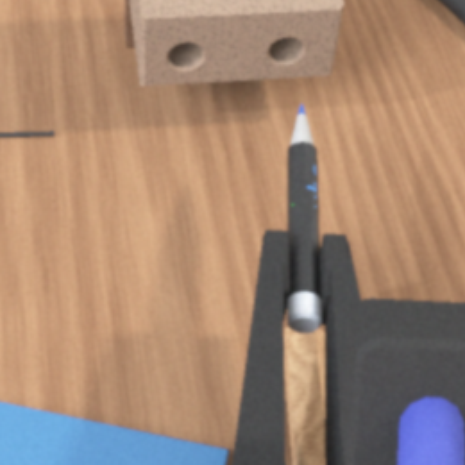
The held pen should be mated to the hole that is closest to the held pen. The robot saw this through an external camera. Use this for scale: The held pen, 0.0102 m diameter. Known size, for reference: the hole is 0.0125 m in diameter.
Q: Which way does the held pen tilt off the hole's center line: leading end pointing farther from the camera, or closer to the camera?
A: farther

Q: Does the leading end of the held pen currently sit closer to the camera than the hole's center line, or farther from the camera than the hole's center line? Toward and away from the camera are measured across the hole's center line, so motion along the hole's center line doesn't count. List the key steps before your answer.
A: Leading end at (301, 105), hole at (286, 51)
Gap along the axis ≈ 29.6 mm
Pushed straight in, it lands at (286, 47)
Its miss has a component of 4.2 px closer to the camera
Scale that way ≈ 1.94 px/mm
Offset = 4.2 / 1.94 = 2.2 mm
Answer: closer

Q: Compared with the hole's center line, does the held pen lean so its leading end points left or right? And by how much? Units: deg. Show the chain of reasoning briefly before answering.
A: Leading end at (301, 105)
50 mm back along its center line: (303, 217)
If it were straight, that would be at (330, 219)
The difference has a component of 26.5 px left
At about 3.17 px/mm, that's 26.5 / 3.17 = 8.4 mm
Its tail end leans asin(8.4 / 50) = 10° that way, so its leading end points right
Answer: right, 10°
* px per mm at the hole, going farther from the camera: 1.9
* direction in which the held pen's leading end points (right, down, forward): [0.03, -0.70, 0.71]
